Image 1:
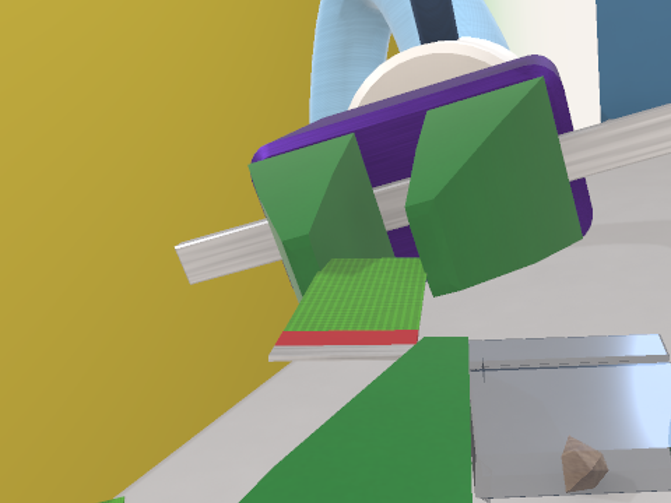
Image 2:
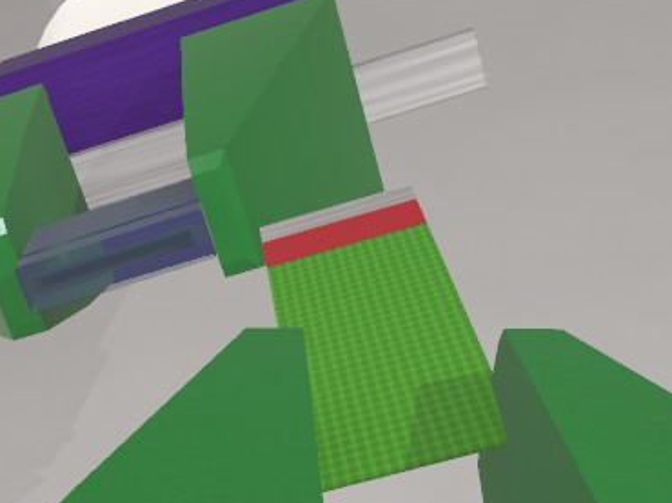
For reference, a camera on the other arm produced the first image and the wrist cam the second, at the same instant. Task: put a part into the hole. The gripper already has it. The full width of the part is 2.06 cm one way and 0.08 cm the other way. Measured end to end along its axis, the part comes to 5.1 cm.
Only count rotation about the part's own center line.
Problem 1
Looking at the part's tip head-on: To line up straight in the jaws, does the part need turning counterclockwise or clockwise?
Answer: counterclockwise
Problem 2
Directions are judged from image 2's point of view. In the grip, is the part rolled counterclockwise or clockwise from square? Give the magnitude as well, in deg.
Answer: counterclockwise, 16 degrees
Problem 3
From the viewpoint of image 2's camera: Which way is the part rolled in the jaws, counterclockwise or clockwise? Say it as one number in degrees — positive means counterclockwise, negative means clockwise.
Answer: 16
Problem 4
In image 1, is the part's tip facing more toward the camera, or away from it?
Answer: toward
